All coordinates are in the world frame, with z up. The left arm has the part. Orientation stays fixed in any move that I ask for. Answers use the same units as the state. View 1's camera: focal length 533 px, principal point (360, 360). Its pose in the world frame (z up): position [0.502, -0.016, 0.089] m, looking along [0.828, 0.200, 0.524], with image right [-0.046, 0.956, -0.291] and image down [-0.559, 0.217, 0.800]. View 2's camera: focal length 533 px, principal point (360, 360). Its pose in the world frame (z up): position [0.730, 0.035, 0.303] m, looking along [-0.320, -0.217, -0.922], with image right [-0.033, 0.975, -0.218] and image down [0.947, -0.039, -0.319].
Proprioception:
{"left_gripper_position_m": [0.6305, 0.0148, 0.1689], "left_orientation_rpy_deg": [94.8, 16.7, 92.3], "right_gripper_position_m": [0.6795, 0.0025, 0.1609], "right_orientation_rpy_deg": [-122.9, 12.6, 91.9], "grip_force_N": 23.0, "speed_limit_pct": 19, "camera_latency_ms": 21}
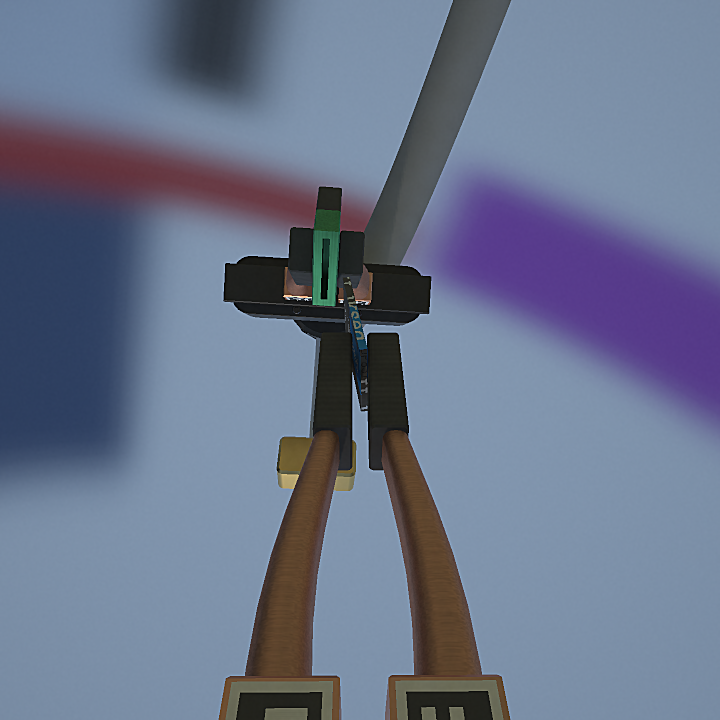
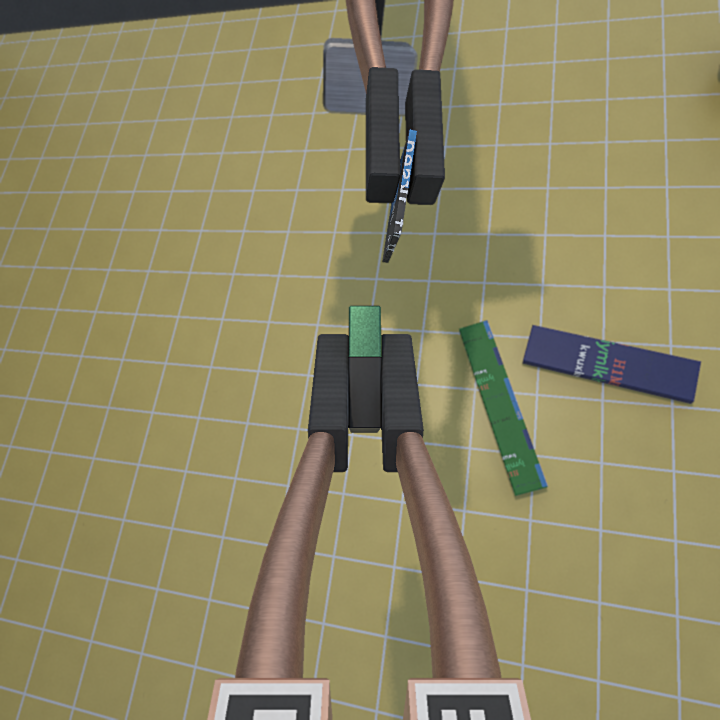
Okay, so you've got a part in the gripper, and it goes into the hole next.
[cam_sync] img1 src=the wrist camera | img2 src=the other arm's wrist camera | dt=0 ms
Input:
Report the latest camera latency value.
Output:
21 ms

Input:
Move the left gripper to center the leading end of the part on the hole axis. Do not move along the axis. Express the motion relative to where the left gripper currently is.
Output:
[0.0003, -0.0077, 0.0022]
